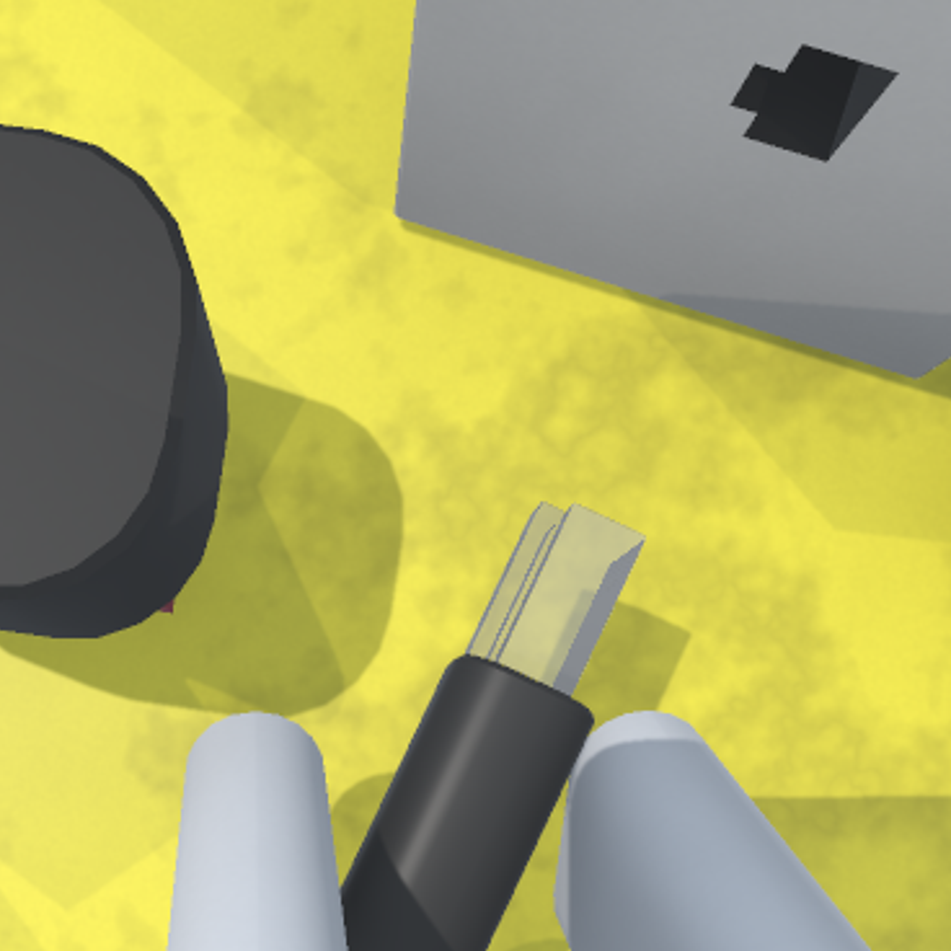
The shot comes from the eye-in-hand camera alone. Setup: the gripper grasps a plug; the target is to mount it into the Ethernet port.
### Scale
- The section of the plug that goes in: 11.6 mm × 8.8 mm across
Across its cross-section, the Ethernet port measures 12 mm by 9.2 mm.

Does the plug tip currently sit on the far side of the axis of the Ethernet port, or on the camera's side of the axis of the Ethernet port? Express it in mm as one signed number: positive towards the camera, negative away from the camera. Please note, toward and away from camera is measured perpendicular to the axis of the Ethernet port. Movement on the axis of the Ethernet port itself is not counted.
-14

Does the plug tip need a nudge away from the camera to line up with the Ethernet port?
no

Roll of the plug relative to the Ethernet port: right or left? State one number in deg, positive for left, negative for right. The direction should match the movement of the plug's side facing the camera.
-1

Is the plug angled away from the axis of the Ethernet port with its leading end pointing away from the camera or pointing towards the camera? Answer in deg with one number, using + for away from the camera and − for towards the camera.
3

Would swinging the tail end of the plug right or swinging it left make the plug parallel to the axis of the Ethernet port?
right

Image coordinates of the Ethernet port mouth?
(815, 107)

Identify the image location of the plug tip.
(593, 533)

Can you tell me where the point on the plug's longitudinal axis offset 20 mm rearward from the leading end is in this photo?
(495, 739)

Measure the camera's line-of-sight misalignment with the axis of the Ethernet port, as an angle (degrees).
57

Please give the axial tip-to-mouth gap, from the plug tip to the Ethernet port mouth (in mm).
32

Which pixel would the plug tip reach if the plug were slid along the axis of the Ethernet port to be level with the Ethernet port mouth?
(709, 188)

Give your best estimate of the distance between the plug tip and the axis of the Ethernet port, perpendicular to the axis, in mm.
15
